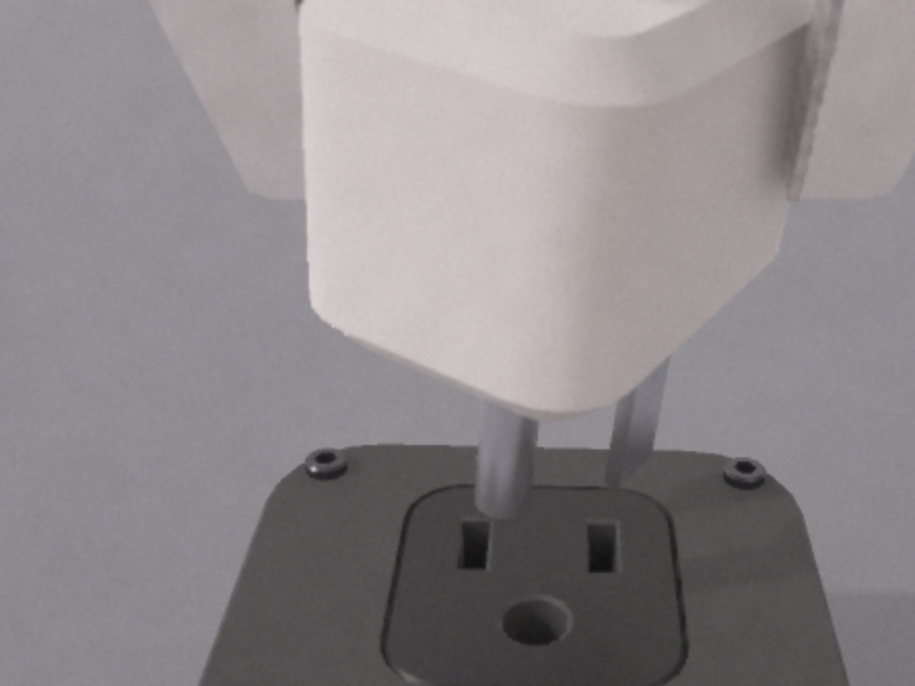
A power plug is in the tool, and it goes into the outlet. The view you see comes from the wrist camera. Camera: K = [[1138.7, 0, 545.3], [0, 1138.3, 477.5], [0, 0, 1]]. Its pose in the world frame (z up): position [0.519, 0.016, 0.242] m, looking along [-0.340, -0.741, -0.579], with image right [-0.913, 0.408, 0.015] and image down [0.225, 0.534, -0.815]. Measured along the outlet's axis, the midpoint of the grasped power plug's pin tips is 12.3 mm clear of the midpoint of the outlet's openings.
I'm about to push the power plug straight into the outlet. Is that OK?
No. Swing the power plug's tail end 5° to the left and 2° away from the viewer, pivoting on its lower end. Turn it 30° anticlockwise, as seen from its tail end. Then push it straight in.
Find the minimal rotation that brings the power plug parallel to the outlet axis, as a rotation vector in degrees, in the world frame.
[4, 3, 0]
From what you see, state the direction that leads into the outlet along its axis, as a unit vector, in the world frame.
[0.00, 0.00, -1.00]
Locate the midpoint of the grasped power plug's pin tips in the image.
[538, 472]
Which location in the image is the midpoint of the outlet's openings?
[536, 577]
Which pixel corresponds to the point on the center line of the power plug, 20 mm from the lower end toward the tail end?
[561, 269]
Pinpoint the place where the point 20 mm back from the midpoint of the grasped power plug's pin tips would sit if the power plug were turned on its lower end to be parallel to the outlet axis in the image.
[540, 263]
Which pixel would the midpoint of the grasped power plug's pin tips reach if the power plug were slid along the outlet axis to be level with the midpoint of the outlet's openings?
[536, 578]
